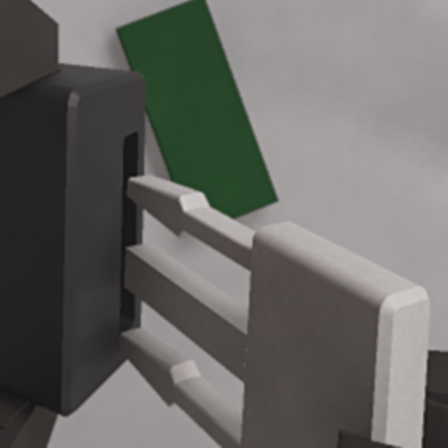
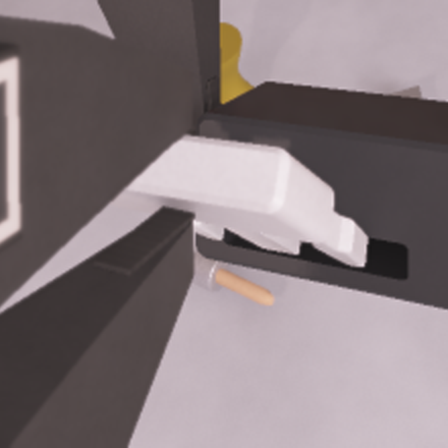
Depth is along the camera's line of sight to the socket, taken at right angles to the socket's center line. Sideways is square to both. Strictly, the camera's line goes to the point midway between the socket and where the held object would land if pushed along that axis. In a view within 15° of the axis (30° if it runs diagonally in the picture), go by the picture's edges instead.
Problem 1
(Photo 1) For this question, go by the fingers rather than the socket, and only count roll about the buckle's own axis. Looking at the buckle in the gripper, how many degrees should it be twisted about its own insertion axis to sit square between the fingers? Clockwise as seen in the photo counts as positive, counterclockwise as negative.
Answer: 3°

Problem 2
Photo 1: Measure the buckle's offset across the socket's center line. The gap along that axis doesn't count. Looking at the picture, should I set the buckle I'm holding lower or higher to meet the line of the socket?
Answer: higher

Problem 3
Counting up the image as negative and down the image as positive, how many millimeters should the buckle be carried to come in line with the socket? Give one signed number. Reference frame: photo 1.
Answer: -4.6 mm

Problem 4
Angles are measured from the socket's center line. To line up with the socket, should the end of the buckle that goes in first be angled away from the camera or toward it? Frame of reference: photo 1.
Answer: toward

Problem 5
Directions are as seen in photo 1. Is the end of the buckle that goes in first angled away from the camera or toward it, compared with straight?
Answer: away

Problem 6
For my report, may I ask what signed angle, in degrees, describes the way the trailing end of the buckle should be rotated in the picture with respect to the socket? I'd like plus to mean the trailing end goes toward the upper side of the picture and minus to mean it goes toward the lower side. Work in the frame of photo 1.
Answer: +14°
